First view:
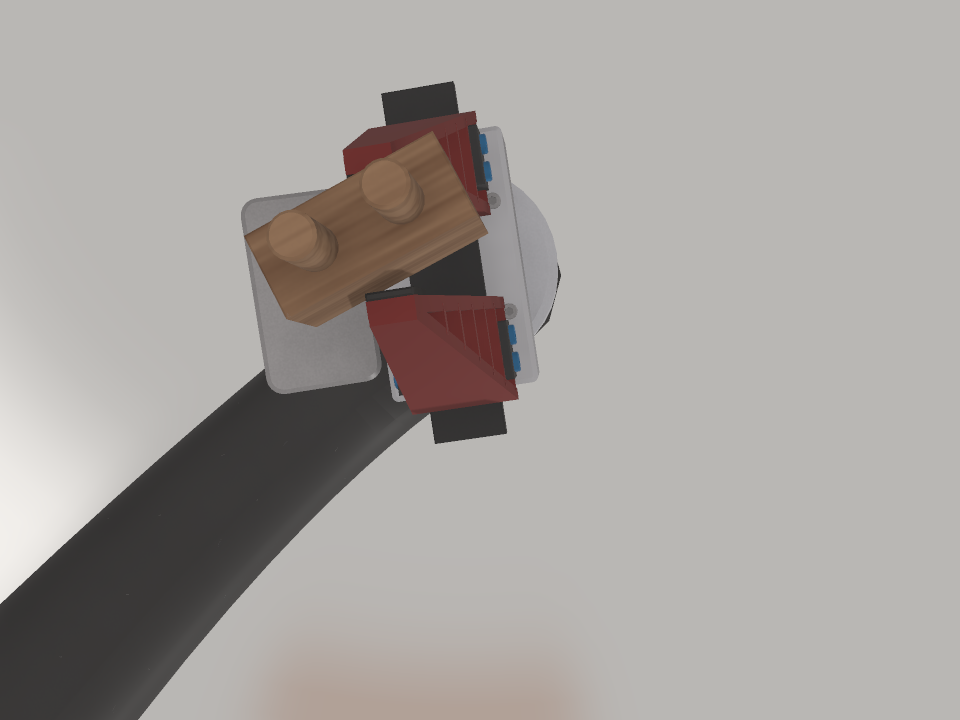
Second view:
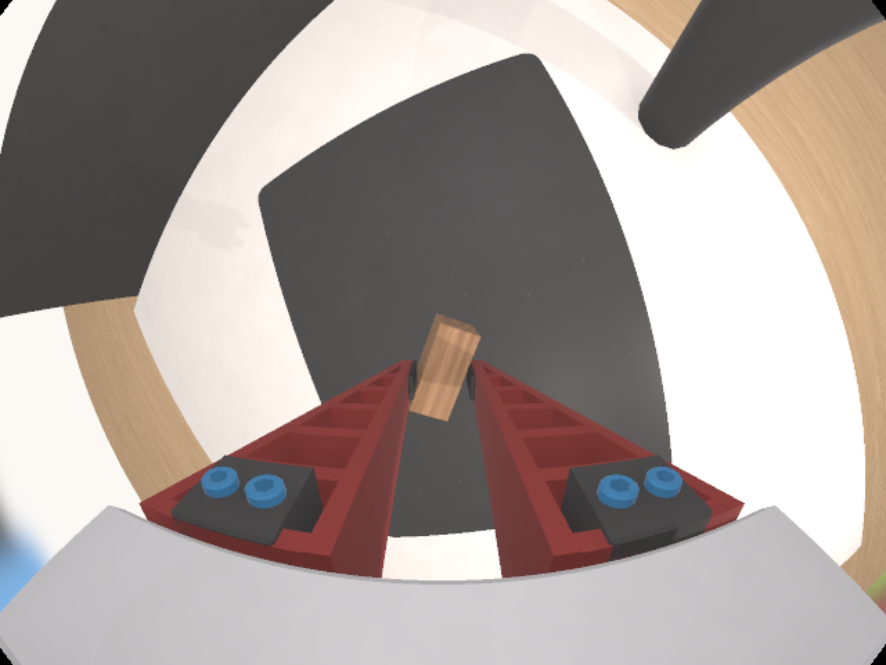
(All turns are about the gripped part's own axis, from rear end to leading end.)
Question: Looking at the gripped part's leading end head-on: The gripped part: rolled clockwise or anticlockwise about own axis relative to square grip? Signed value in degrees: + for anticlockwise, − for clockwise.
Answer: +20
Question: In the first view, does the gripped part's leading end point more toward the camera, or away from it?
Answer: toward
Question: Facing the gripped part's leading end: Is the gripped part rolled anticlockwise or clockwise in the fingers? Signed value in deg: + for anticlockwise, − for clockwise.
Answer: +20
